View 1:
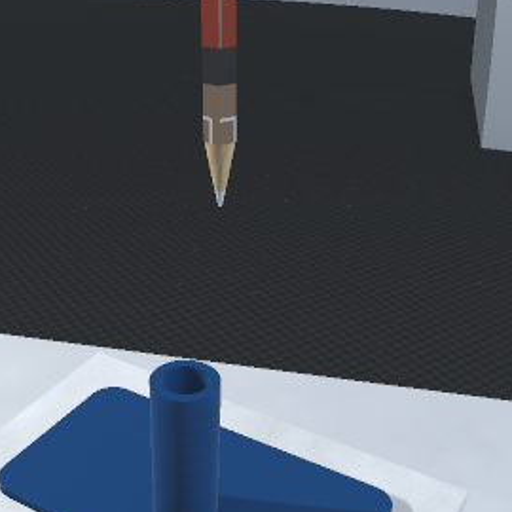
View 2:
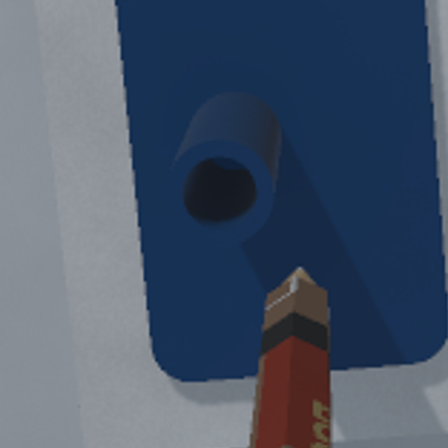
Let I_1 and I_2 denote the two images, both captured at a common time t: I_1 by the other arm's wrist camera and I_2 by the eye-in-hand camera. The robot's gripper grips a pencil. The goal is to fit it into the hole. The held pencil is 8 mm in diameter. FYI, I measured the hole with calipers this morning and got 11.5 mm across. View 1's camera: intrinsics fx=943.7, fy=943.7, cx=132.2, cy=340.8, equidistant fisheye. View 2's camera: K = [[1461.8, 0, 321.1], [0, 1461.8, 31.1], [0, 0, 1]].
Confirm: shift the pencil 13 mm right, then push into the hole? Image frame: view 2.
No. That move goes the wrong way. Shift the pencil 13 mm left. Then slide it straight in.
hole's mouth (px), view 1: (185, 380)
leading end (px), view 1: (220, 205)
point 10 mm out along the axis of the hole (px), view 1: (184, 344)
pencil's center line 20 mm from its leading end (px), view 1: (219, 120)
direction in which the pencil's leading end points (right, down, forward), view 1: [0.04, 0.84, 0.54]
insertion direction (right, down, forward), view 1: [0.03, 0.84, 0.55]
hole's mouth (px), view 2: (219, 193)
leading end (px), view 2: (300, 270)
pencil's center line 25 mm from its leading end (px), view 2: (297, 334)
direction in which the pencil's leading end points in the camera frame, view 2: [0.00, -0.12, 0.99]
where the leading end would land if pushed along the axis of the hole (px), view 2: (303, 194)
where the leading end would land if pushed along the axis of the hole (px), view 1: (218, 355)
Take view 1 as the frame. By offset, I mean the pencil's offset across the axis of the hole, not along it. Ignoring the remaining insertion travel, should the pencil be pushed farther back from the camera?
No.
